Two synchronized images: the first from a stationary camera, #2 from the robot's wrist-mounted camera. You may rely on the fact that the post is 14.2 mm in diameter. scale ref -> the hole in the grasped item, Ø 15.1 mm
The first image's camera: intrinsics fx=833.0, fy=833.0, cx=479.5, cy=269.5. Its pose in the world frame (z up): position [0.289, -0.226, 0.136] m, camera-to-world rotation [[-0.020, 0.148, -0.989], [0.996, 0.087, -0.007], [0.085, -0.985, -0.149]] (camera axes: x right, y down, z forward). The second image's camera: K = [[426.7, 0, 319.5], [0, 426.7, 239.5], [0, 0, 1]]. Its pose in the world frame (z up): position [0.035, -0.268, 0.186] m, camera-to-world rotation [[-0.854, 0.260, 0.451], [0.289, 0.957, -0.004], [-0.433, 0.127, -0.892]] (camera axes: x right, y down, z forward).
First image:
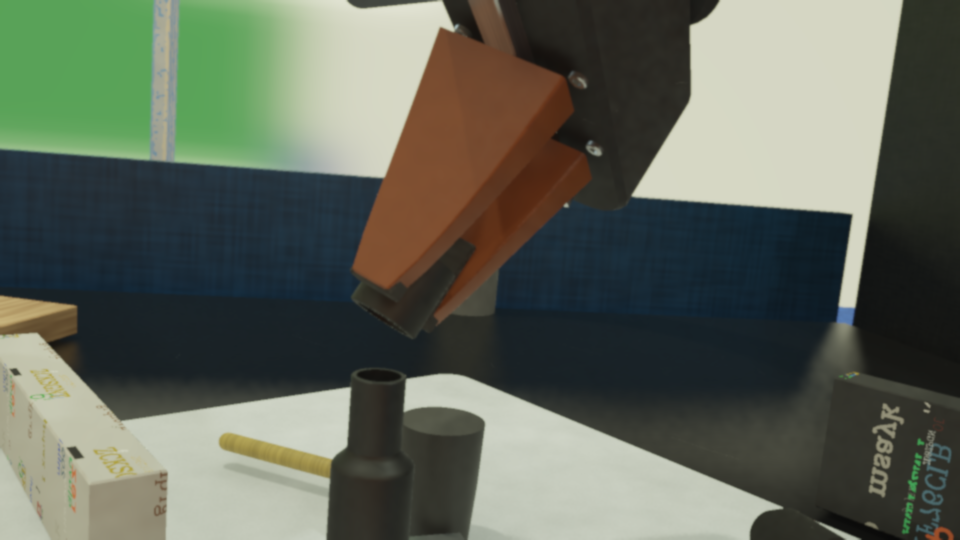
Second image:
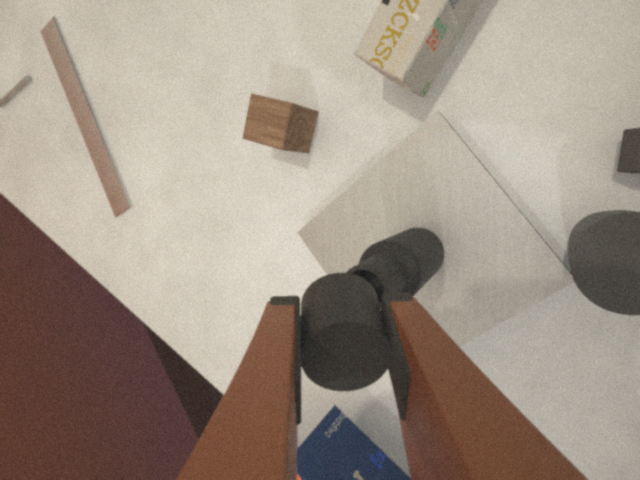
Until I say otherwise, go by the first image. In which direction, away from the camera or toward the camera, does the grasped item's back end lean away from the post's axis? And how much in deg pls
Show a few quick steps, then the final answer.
If it were straight, the grasped item would be seen about 78° from end-on
It's seen about 94° from end-on
Its back end leans 94 - 78 = 16° away from the camera, so its leading end points toward the camera
=> Away, 16 deg

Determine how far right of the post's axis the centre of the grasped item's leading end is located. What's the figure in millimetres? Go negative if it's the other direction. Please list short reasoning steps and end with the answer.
Leading end at (382,318), post at (379,375)
Gap along the axis ≈ 15.1 mm
Pushed straight on, it lands at (378,376)
Its miss has a component of 0.6 px left
Scale that way ≈ 3.93 px/mm
Offset = 0.6 / 3.93 = 0.2 mm
=> -0.2

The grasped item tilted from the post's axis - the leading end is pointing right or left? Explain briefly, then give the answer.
Leading end at (382,318)
10 mm back along its center line: (404,285)
If it were straight, that would be at (385,279)
The difference has a component of 19.5 px right
At about 3.97 px/mm, that's 19.5 / 3.97 = 4.9 mm
Its back end leans asin(4.9 / 10) = 29° that way, so its leading end points left
=> Left
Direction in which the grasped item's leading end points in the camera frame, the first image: [-0.53, 0.83, -0.18]
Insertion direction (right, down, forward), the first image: [-0.09, 0.99, 0.15]
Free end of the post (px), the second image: (363,289)
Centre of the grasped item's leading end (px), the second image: (339,304)
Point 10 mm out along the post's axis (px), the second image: (350,298)
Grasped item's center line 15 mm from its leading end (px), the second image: (344,345)
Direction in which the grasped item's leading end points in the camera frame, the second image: [-0.04, -0.46, 0.89]
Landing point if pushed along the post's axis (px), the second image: (360,290)
